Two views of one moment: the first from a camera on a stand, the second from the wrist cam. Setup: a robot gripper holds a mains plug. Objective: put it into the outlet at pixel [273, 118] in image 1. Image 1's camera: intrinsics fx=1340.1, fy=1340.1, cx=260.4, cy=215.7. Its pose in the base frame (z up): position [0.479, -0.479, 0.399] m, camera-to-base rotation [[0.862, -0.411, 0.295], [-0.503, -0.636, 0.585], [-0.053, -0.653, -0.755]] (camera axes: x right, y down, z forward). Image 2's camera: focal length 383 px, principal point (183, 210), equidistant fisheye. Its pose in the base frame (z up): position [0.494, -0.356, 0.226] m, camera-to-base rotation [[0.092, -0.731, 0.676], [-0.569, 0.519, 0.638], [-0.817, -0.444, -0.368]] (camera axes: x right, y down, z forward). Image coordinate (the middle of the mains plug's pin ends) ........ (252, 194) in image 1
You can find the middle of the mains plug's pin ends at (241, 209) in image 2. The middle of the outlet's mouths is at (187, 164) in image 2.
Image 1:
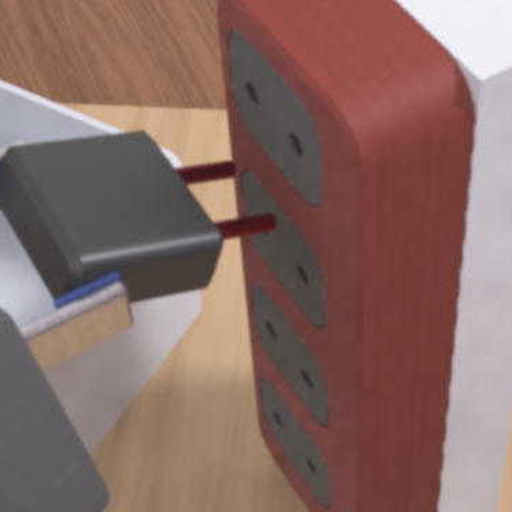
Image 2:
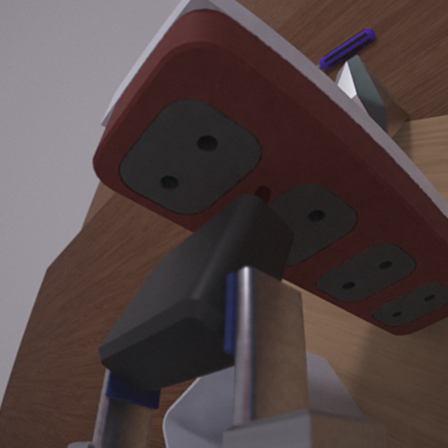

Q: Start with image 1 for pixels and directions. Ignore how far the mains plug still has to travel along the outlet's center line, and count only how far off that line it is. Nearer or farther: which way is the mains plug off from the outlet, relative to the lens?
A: Farther
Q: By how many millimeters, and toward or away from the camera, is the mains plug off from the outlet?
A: 12.9 mm away from the camera.
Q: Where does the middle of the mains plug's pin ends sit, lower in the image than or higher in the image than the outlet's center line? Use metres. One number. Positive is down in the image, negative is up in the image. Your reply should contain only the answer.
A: 0.0134
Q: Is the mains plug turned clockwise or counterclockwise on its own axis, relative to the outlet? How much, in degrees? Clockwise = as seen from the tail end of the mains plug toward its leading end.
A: 0 degrees
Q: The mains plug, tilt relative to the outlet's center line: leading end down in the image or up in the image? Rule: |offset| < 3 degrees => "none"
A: down
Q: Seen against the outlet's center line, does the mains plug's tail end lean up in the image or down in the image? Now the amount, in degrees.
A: up, 14 degrees
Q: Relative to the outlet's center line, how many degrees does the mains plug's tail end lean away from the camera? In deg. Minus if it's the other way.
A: -15
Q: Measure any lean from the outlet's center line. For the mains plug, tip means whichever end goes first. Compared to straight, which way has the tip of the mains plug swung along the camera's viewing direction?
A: Away from the camera
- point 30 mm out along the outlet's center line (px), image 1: (152, 173)
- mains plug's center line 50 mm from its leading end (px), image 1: (50, 227)
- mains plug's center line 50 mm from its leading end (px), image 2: (170, 344)
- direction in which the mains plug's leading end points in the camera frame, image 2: [0.39, -0.54, 0.75]
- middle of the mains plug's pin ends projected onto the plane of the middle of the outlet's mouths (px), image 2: (240, 190)
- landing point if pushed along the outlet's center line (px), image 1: (281, 181)
